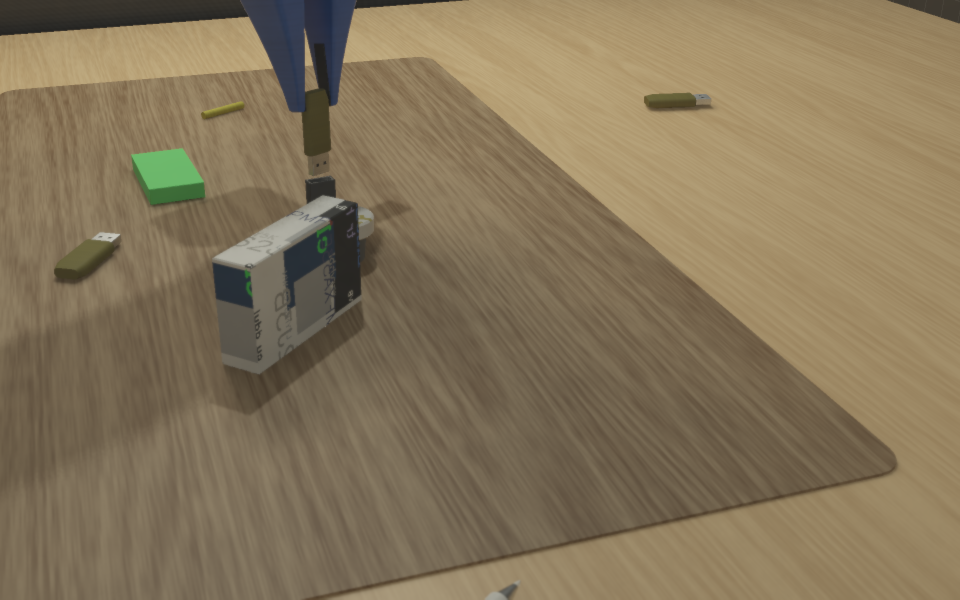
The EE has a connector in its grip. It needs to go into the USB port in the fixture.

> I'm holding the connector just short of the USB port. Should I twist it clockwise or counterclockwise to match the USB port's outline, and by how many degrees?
Clockwise, 20.6 degrees.

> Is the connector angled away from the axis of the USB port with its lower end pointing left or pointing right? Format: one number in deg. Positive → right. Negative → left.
0.4

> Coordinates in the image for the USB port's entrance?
[320, 179]

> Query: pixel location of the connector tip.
[319, 172]

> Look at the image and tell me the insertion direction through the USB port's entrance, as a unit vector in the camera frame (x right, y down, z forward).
[-0.01, 0.90, 0.45]

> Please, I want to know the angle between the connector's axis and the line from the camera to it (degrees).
70.8°

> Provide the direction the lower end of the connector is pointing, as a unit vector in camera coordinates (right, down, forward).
[0.00, 0.90, 0.43]

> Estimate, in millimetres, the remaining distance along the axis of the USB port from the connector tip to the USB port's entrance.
4.4 mm

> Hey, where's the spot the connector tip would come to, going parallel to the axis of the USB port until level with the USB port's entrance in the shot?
[319, 180]

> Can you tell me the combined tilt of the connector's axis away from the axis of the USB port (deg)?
1.1°
